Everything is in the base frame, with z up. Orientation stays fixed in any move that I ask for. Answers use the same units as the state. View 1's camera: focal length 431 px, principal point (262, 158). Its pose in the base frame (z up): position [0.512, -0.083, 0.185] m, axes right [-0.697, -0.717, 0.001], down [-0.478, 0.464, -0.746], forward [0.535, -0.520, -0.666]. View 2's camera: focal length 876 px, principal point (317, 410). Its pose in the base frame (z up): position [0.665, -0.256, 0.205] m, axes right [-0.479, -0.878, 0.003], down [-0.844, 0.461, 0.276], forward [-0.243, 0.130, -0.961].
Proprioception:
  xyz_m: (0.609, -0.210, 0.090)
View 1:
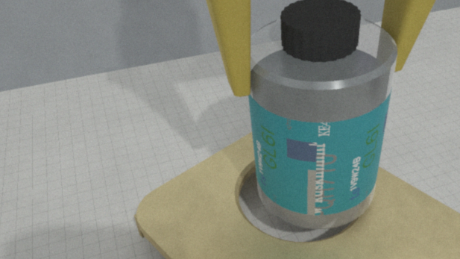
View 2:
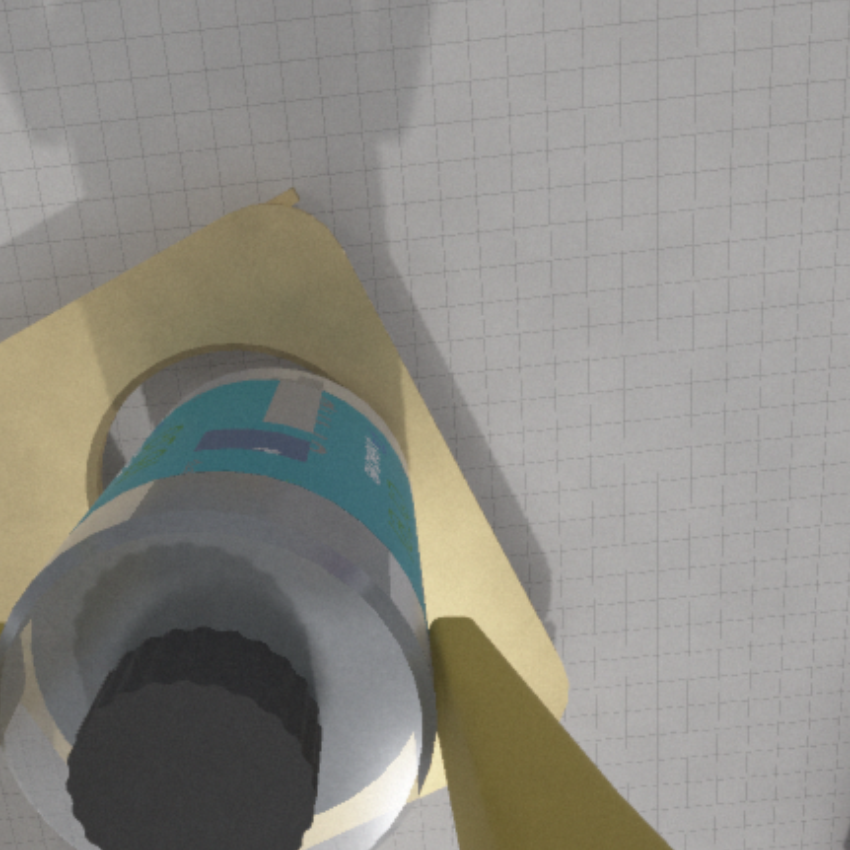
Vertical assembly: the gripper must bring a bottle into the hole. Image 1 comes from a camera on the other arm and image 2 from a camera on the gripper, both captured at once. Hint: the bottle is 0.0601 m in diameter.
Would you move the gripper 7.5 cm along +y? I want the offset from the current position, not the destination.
(0.000, 0.075, 0.000)
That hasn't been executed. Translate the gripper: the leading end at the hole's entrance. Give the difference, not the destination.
(0.005, 0.007, -0.002)
